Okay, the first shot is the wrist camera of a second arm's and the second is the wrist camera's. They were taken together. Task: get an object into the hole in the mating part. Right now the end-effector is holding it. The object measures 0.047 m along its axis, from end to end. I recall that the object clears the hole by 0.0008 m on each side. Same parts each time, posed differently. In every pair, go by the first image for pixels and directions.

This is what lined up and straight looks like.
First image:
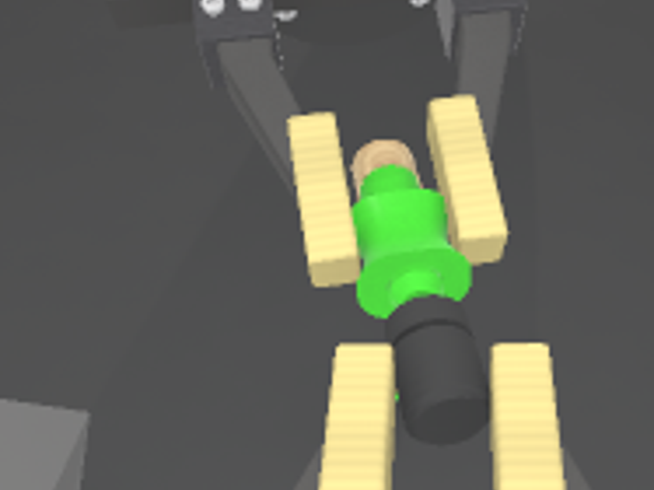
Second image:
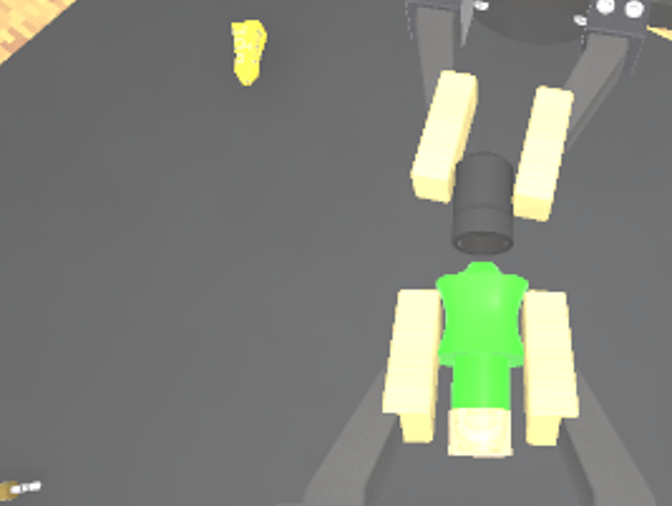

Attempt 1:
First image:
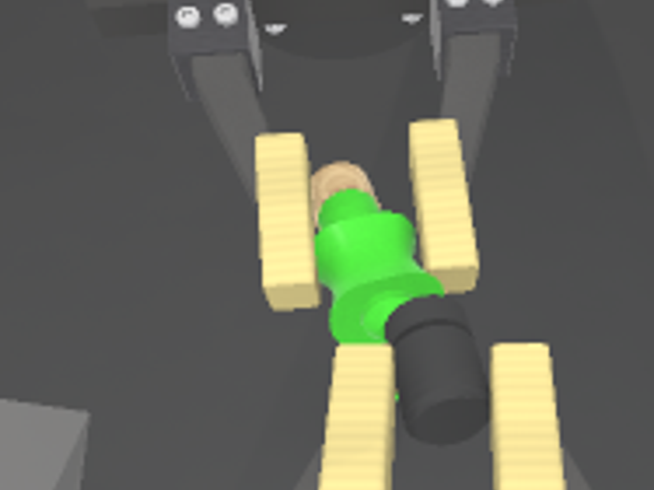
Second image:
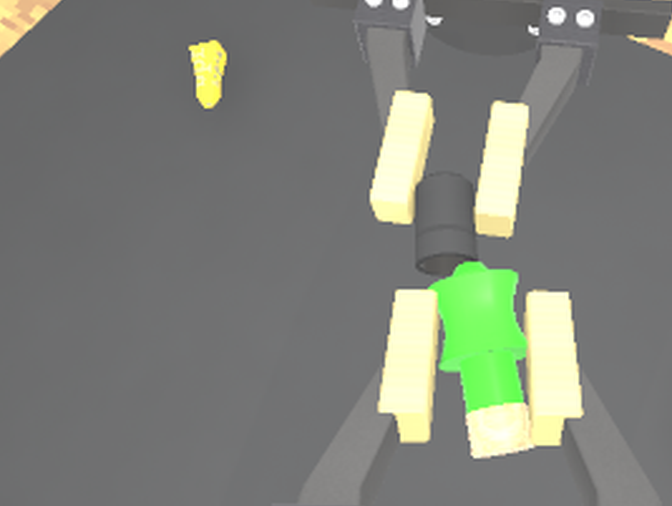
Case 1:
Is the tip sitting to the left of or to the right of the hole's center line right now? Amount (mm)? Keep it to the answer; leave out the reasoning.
6 mm left
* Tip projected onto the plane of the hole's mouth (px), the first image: [396, 332]
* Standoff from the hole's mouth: 1 mm

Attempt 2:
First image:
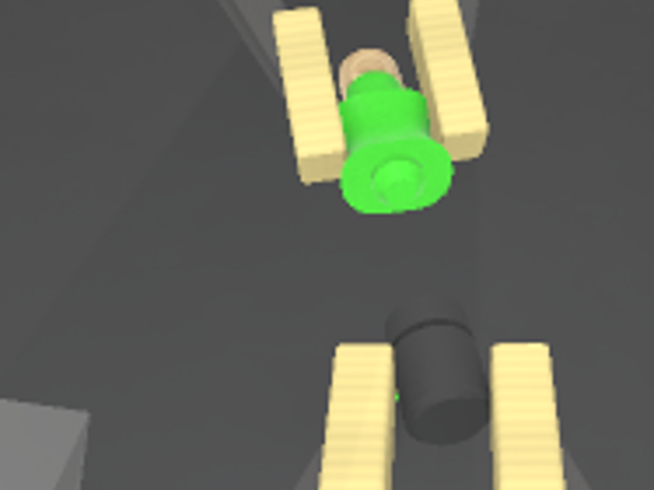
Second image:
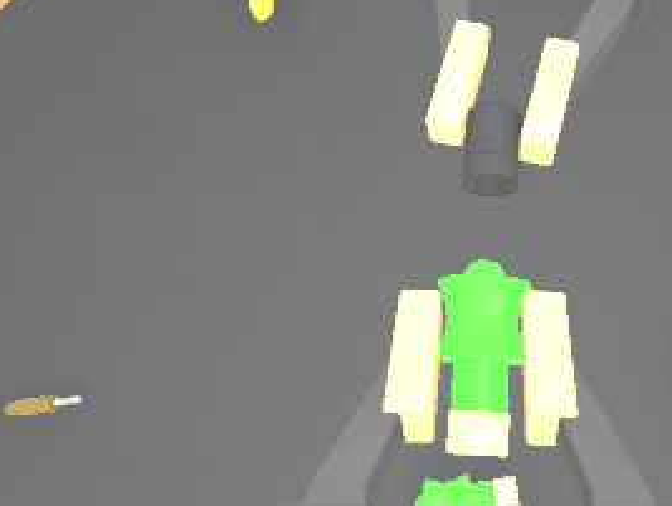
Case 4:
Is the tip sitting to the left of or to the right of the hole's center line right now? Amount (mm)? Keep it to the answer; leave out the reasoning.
2 mm right
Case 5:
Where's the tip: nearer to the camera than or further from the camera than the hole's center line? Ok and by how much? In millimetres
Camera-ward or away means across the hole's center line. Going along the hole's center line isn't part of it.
12 mm nearer
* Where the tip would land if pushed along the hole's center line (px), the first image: [426, 281]
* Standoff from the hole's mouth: 27 mm

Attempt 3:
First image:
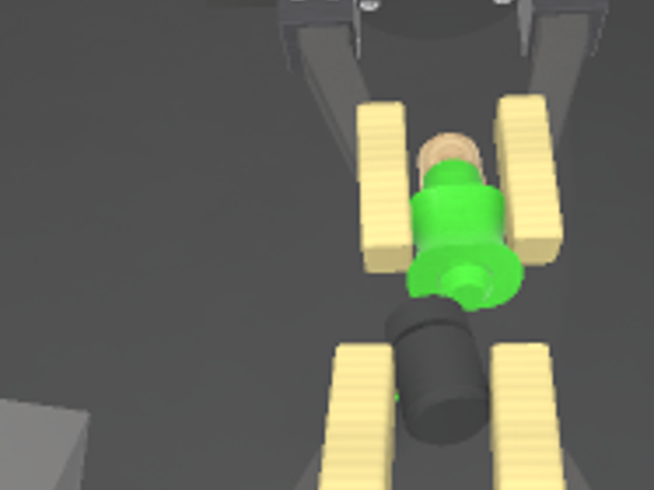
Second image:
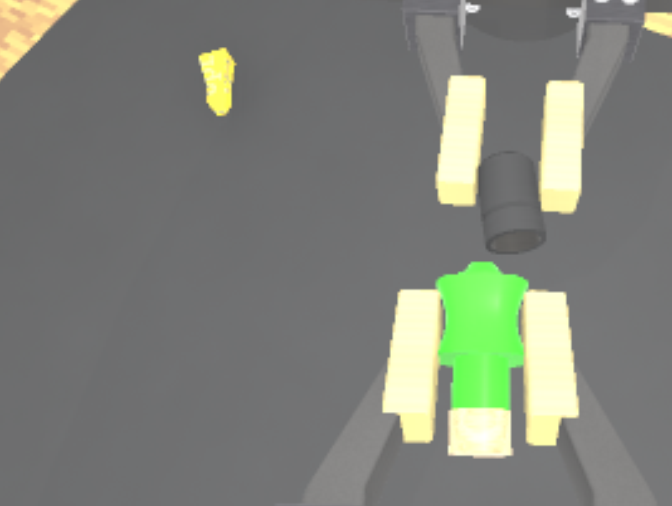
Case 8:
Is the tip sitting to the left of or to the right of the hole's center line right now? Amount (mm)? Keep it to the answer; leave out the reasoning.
10 mm right
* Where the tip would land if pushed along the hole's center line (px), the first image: [474, 317]
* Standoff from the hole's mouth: 6 mm
